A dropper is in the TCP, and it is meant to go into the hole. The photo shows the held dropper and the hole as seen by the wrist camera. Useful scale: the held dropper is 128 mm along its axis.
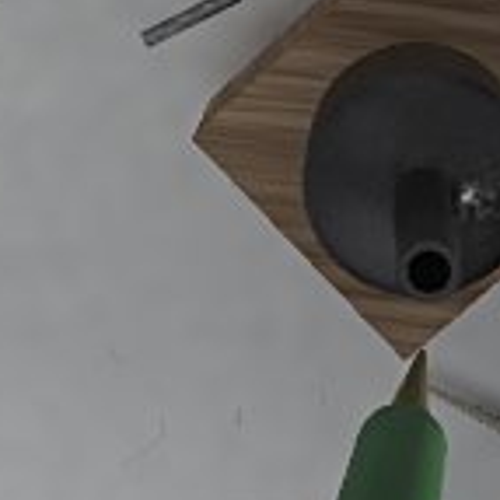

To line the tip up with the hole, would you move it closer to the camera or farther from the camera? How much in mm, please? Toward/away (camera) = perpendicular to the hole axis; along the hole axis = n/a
closer, 0.9 mm
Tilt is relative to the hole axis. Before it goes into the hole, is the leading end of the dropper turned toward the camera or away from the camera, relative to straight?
away
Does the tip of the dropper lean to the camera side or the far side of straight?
It leans to the far side, by 7°.
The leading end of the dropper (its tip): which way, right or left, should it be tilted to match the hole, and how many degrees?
Left, 3°
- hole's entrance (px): (429,271)
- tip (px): (421,354)
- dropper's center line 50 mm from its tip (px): (404,436)
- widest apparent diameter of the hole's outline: 44 px
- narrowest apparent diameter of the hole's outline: 42 px
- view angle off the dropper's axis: 12°
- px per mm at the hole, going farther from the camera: 5.7
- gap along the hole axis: 40.4 mm
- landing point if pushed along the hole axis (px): (415,278)
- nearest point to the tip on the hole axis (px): (436,346)
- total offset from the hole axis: 2.5 mm
